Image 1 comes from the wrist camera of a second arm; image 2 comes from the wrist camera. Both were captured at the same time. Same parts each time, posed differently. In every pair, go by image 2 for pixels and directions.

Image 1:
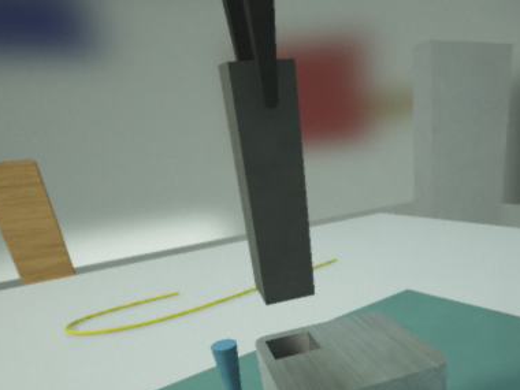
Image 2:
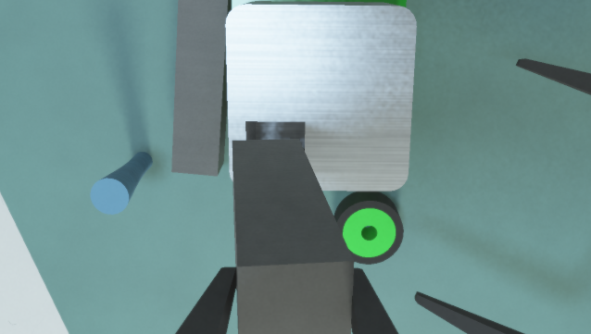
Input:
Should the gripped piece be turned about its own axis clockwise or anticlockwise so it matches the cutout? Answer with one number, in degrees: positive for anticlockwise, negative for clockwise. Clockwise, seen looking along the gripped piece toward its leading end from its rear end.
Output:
0
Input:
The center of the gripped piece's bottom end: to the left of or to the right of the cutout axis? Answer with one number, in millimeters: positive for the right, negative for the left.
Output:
-1.9

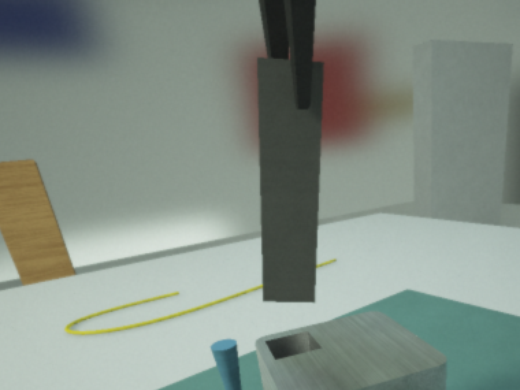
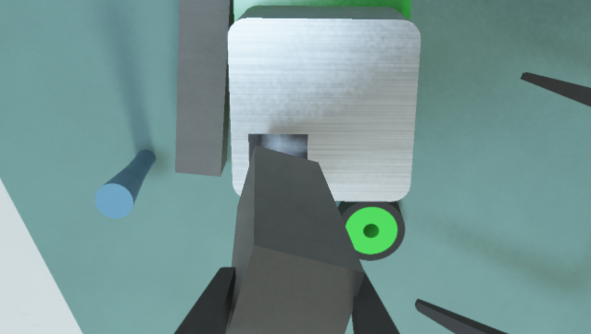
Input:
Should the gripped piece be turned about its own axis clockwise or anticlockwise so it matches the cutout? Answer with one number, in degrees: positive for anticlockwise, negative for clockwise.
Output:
16
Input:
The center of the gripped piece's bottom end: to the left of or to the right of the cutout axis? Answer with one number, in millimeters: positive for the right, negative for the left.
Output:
1.1
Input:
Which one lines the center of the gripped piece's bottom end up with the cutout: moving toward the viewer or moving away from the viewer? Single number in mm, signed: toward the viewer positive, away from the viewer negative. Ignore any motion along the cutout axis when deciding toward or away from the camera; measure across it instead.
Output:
-2.1
